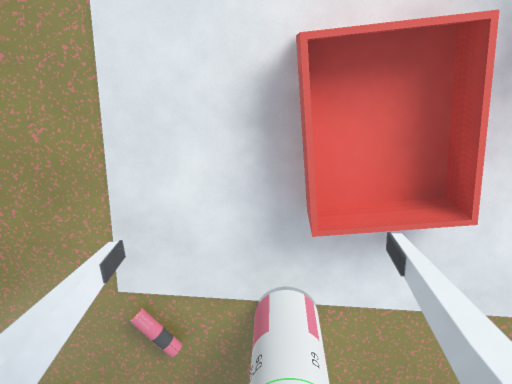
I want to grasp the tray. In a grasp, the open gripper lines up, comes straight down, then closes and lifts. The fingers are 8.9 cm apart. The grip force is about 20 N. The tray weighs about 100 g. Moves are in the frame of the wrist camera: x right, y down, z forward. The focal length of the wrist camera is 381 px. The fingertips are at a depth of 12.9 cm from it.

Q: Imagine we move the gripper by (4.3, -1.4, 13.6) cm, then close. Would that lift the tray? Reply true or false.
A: true

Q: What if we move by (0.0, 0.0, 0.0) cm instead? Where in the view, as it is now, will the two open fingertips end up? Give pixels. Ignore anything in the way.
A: (125, 248) and (386, 240)

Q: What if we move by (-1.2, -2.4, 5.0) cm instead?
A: (135, 182) and (323, 175)
